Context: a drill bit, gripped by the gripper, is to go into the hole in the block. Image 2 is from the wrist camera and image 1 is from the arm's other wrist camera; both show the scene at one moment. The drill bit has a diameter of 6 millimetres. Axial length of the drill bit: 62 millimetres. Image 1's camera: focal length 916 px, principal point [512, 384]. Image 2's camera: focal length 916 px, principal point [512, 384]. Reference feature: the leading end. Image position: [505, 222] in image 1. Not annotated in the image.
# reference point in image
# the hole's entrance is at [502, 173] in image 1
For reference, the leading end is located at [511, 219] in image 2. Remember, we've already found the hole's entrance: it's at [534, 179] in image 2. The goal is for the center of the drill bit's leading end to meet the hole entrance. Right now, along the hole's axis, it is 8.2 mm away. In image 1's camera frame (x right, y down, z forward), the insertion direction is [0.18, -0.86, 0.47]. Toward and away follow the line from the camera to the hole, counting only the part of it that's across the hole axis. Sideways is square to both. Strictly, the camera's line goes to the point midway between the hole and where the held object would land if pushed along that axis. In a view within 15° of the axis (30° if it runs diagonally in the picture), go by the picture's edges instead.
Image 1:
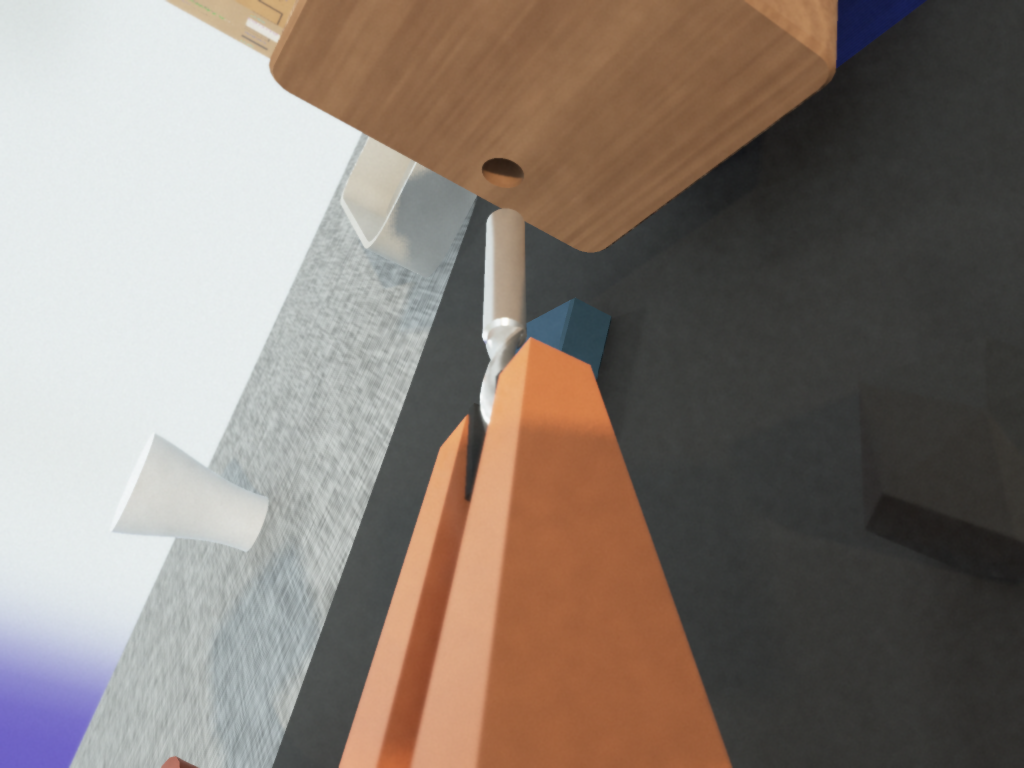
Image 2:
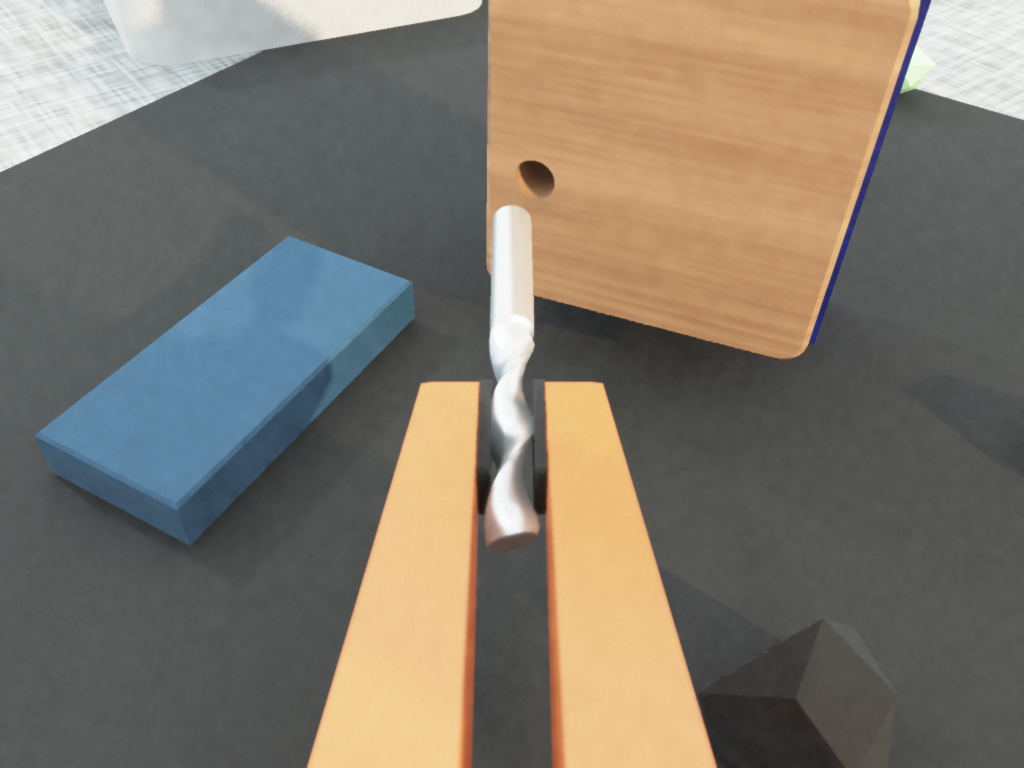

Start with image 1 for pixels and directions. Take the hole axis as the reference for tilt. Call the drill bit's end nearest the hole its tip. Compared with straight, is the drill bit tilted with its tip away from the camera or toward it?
It's tilted with its tip away from the camera.
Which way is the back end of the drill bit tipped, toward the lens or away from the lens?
Toward the lens
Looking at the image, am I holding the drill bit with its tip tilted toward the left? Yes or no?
Yes
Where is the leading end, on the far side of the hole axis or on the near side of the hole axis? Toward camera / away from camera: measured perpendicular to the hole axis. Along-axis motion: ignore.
Far side
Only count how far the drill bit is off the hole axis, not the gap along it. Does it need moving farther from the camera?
No.
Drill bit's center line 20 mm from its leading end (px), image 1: [505, 301]
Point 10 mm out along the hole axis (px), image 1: [490, 222]
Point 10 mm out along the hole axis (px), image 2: [512, 211]
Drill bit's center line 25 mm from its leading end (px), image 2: [511, 320]
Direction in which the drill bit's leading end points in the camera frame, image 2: [0.00, -0.68, 0.73]
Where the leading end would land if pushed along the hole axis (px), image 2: [530, 193]
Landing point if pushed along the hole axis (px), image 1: [515, 183]
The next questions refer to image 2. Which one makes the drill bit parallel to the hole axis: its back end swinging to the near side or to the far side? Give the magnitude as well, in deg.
10.8° to the far side
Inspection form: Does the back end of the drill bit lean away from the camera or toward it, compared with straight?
The back end leans 10.8° toward the camera.
